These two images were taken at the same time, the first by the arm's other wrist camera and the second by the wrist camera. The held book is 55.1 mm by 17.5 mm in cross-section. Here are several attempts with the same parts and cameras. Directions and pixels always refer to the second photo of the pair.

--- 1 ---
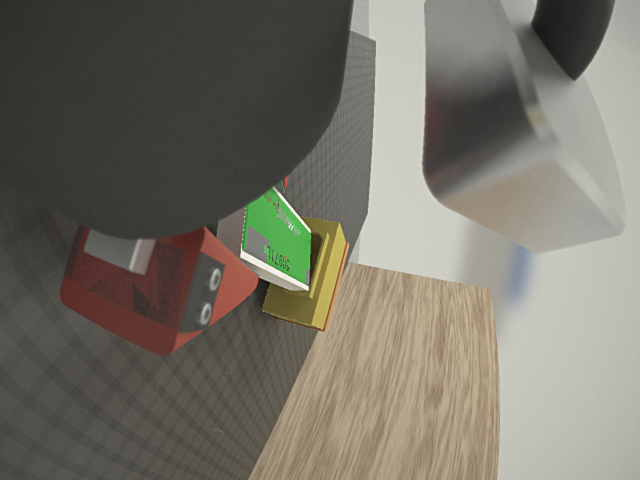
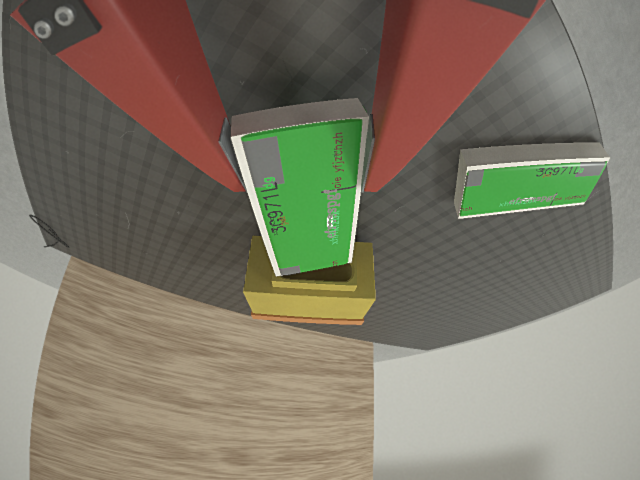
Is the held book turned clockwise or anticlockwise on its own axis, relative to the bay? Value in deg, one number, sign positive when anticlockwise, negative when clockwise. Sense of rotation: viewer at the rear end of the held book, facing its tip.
13
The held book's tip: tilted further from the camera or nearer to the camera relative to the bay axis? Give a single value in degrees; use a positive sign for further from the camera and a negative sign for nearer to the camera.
-1
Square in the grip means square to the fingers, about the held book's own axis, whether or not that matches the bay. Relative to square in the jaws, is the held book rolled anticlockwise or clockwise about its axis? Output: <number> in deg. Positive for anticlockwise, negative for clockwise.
13
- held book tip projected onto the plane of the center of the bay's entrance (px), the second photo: [312, 266]
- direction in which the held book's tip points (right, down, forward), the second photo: [0.03, 0.54, 0.84]

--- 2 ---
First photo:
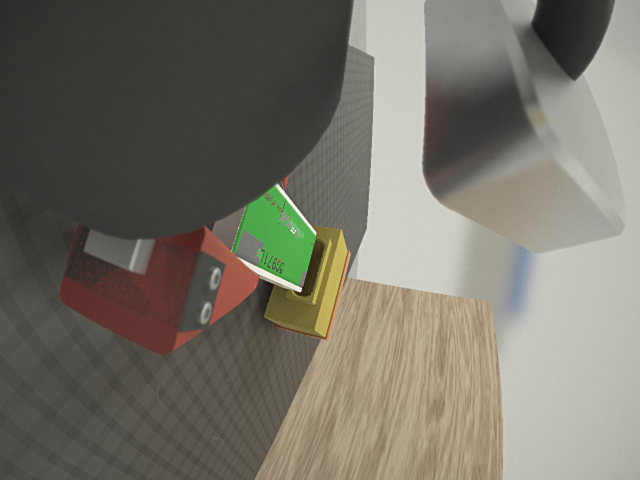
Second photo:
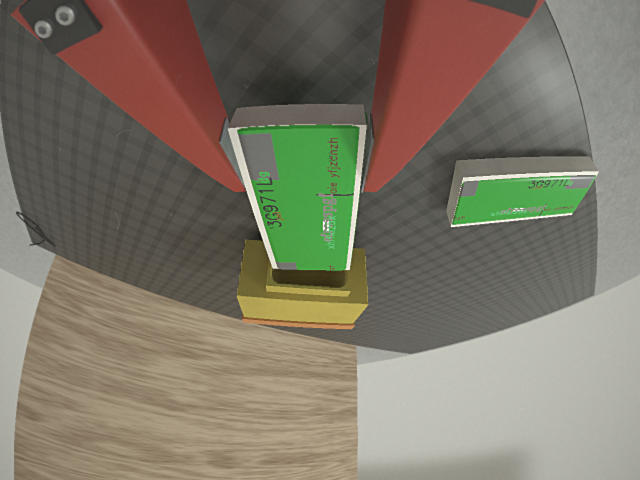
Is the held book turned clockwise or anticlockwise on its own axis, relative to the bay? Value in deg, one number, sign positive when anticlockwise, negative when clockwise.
-1
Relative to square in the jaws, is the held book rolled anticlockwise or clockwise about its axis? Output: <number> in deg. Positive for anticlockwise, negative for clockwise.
0
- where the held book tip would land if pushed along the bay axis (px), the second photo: [310, 268]
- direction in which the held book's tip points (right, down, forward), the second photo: [0.03, 0.54, 0.84]

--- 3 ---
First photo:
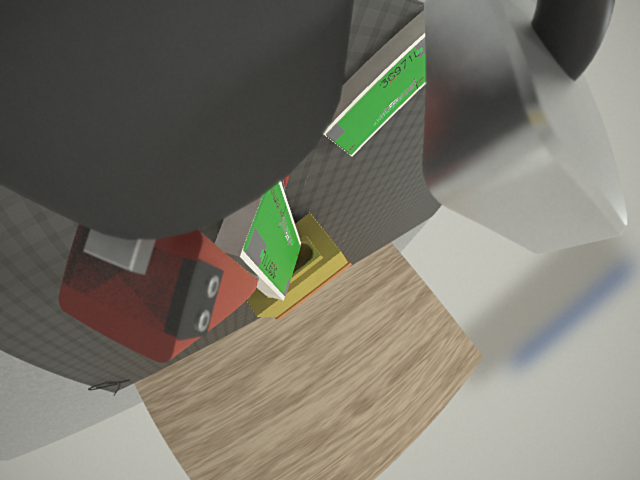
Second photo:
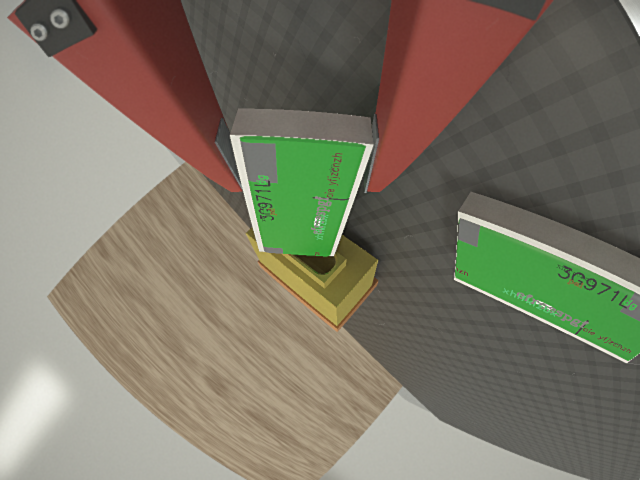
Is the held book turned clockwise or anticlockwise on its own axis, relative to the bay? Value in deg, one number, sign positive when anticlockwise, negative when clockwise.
40
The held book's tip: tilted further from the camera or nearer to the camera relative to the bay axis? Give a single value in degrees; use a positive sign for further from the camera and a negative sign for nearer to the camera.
9
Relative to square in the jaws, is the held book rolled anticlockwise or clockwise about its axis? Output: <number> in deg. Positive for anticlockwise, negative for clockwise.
0
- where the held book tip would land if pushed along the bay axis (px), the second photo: [299, 249]
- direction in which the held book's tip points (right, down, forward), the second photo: [-0.09, 0.40, 0.91]

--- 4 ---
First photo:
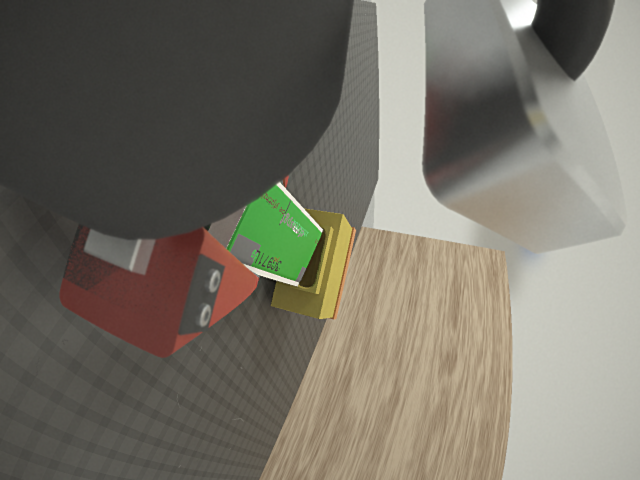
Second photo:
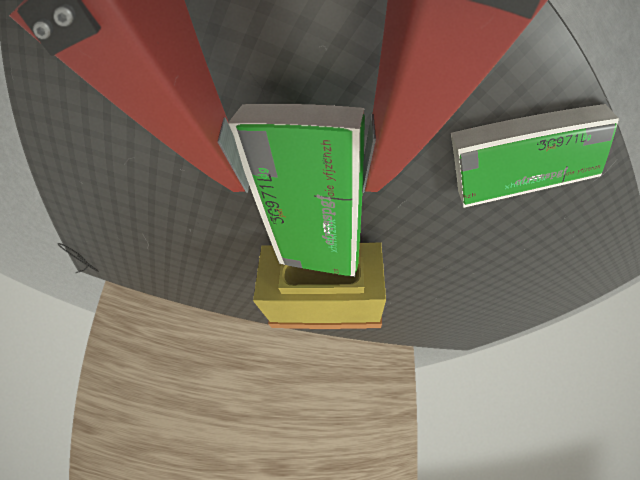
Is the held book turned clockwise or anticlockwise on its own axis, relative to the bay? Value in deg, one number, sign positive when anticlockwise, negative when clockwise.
-11
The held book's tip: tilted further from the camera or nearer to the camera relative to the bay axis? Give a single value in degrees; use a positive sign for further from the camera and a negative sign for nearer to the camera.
0
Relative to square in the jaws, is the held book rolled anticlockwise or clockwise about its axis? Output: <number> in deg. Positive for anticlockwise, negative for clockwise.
-11
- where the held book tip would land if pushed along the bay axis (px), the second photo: [321, 268]
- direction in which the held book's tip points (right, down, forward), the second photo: [0.08, 0.55, 0.83]

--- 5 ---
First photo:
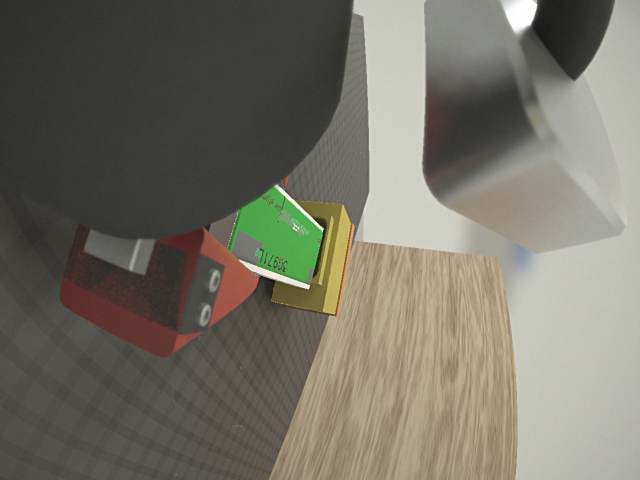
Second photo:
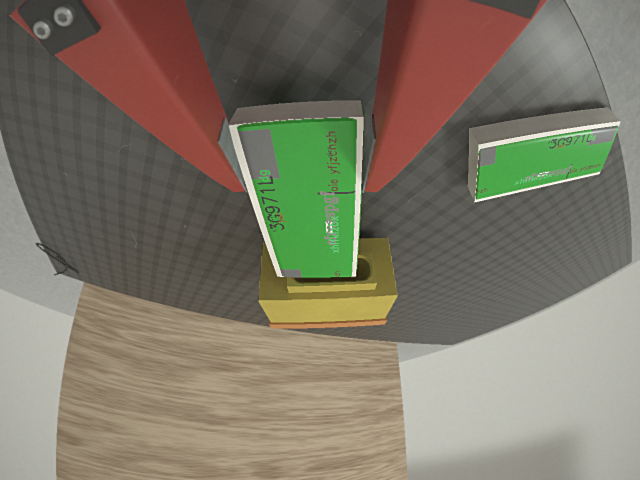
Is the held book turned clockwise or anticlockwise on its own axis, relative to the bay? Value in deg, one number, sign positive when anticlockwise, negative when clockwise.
-3
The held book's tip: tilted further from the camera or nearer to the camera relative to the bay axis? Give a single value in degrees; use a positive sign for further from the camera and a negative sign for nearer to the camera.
-5
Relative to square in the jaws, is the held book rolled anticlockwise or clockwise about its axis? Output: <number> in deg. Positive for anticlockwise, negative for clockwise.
0
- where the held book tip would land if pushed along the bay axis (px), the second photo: [317, 269]
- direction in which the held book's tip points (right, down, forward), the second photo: [0.07, 0.61, 0.79]

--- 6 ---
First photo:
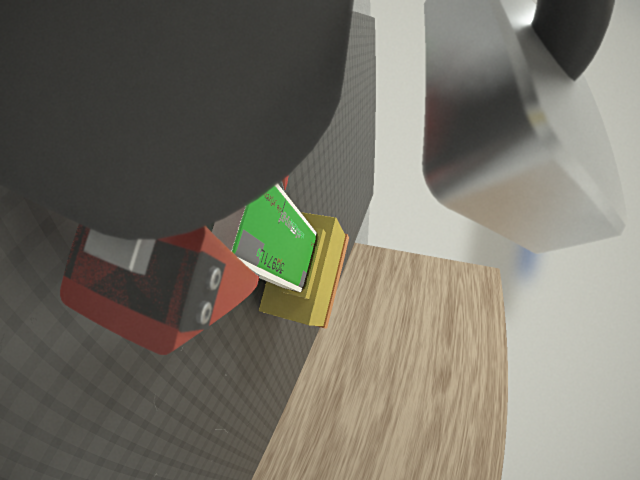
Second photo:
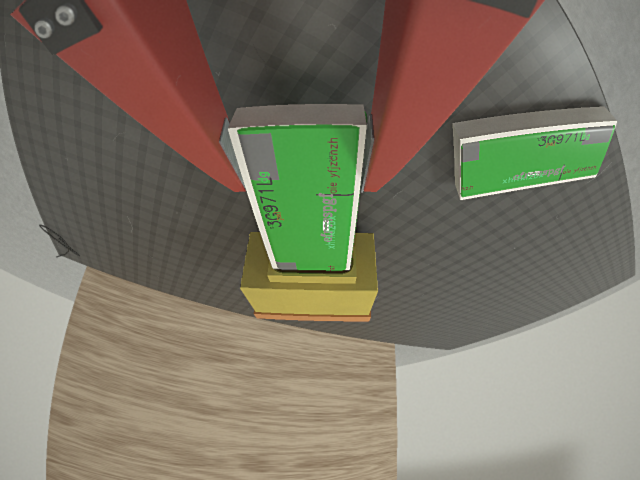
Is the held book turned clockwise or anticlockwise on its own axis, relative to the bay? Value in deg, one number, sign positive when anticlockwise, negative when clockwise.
0
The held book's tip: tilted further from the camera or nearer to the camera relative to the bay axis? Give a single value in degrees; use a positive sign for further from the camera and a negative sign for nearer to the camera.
0
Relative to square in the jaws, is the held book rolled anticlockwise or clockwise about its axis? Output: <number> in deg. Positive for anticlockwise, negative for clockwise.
0
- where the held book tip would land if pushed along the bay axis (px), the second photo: [312, 260]
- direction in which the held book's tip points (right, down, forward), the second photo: [0.03, 0.54, 0.84]
